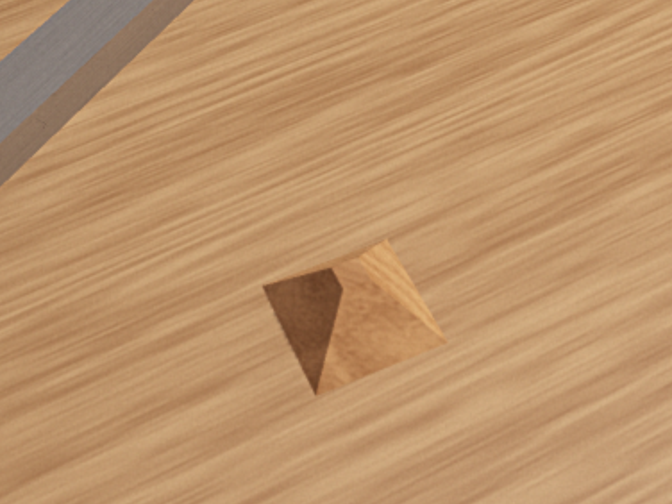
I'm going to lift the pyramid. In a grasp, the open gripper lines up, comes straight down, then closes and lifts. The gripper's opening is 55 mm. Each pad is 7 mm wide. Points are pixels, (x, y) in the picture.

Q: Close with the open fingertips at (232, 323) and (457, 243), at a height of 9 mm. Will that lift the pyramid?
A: No
